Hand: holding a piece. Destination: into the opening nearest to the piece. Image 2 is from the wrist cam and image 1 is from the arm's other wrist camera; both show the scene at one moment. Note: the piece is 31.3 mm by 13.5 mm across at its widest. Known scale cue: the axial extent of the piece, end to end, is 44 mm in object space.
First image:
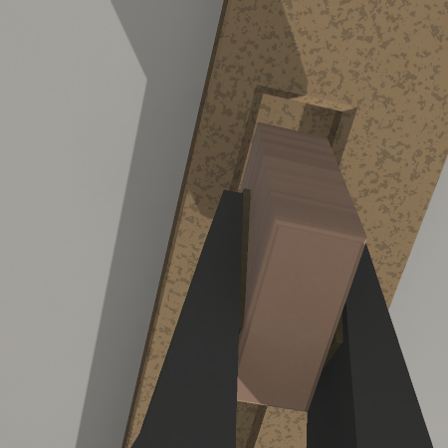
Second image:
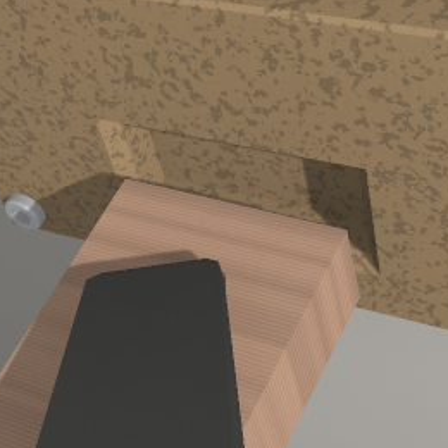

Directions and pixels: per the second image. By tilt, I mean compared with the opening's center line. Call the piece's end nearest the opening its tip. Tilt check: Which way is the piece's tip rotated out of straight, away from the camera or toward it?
The tip is rotated 2° toward the camera.
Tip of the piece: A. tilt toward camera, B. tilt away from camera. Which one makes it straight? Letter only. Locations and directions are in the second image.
B
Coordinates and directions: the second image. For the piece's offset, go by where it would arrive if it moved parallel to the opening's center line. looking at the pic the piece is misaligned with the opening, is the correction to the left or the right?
to the left
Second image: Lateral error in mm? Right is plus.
3.1 mm
